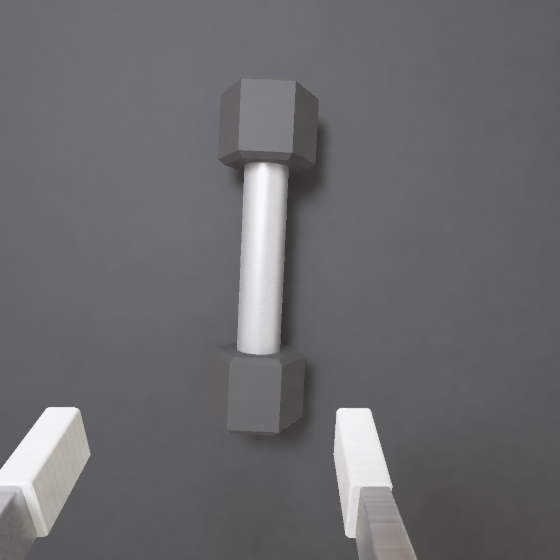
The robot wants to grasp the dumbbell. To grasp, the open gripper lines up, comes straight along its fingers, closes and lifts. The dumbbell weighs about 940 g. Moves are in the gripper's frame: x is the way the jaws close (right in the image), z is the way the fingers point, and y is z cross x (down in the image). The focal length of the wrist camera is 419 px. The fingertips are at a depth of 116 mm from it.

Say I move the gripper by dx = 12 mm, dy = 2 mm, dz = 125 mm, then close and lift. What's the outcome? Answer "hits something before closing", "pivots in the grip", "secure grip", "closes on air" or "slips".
secure grip

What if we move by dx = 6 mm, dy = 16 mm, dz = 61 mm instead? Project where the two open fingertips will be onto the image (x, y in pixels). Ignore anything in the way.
[168, 356] and [331, 356]

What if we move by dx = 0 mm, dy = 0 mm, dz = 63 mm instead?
[151, 320] and [317, 320]

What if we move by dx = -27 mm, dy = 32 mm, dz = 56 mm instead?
[91, 393] and [252, 394]

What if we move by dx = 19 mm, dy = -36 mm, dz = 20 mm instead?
[157, 285] and [398, 285]

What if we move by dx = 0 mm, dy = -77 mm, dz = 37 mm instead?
[92, 128] and [333, 128]
